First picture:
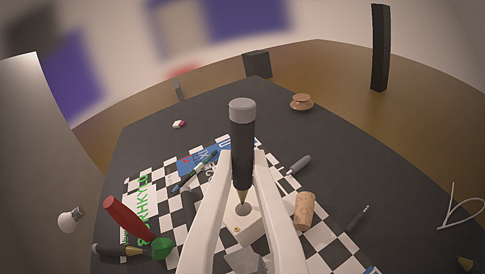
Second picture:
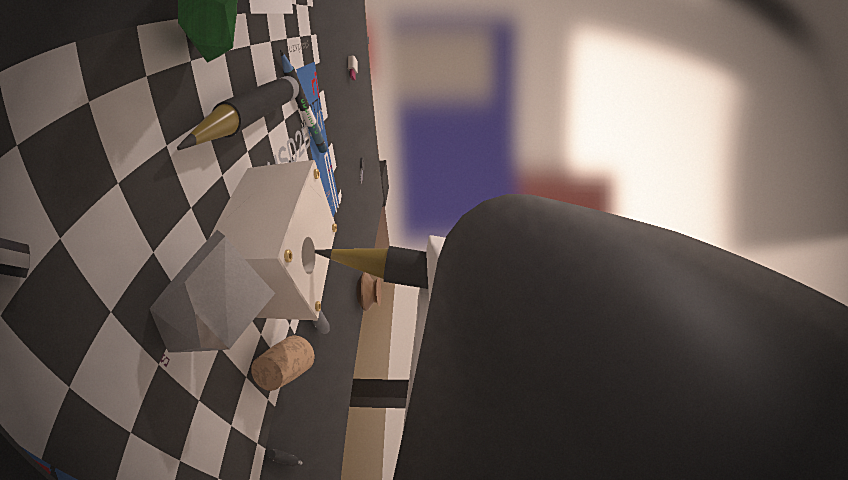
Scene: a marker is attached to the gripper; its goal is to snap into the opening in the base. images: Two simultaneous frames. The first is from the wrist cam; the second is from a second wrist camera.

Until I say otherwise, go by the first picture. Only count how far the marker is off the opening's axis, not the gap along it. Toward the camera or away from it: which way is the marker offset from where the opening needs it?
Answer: Away
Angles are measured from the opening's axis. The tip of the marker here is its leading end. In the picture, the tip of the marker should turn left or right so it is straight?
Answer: right
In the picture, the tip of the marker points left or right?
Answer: left
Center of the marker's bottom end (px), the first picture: (242, 204)
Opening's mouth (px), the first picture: (243, 209)
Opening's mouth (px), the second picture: (308, 255)
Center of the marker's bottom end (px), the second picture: (315, 251)
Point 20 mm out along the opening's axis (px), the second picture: (347, 254)
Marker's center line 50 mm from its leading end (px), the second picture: (411, 267)
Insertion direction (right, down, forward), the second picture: [-1.00, 0.04, 0.02]
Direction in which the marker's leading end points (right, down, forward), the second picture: [-0.99, -0.16, -0.04]
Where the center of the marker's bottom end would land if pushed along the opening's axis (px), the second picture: (312, 251)
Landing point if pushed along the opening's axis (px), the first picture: (242, 205)
